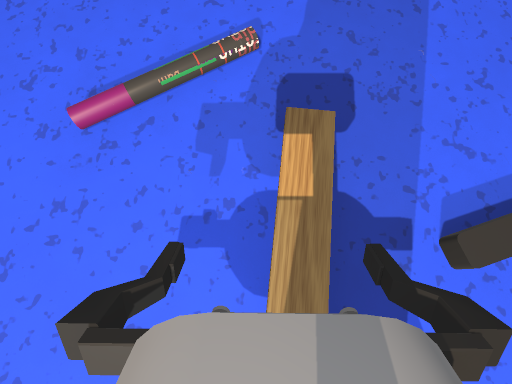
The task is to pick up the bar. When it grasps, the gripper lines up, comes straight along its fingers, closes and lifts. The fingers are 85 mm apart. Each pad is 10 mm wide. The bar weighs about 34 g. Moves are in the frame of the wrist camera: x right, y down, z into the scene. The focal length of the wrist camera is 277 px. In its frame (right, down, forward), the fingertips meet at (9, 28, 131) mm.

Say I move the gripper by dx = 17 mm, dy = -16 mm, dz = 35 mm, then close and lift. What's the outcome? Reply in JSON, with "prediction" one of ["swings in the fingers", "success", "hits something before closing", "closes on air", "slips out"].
{"prediction": "success"}
